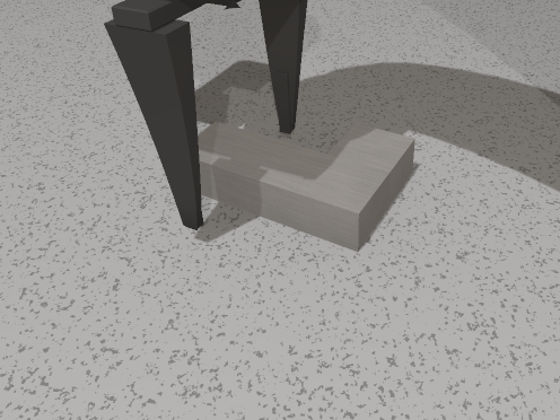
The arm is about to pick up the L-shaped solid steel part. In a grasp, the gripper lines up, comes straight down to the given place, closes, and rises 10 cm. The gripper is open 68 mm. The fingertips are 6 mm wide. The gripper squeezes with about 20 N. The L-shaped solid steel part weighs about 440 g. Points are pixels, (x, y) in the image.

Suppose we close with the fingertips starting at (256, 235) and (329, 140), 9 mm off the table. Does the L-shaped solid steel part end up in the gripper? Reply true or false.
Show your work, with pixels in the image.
Way in: clear.
The fingers overlap it by 9 mm from their tips.
Width at the pads: 28 mm
Once gripped, the pads press on it about 5° from head-on.
Weight: about 440 g
Center of mass: (302, 175), 6 mm horizontally from the middle of where it's gripped
The pads can hold that.
Answer: true
